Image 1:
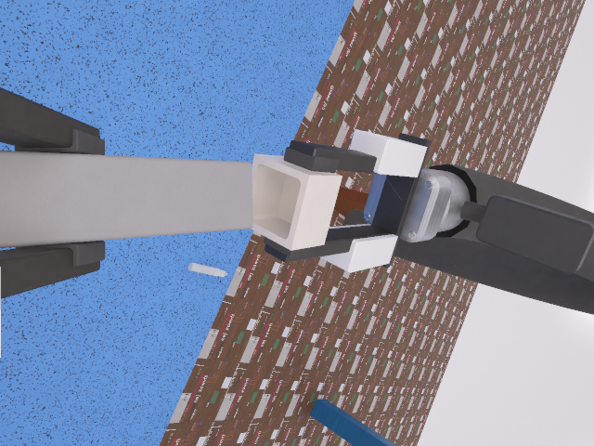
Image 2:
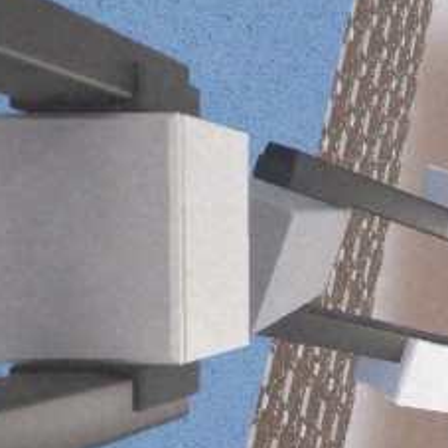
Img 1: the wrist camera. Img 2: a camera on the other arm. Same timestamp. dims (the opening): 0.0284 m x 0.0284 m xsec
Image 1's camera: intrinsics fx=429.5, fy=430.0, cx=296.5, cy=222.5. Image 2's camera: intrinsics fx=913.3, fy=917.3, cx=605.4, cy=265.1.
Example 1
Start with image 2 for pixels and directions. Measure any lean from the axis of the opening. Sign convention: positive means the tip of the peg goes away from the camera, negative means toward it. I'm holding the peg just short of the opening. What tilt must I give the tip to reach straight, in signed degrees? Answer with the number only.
8
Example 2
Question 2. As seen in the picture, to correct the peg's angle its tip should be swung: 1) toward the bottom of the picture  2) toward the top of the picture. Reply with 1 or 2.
2
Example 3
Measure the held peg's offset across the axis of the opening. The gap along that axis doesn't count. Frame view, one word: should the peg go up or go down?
up
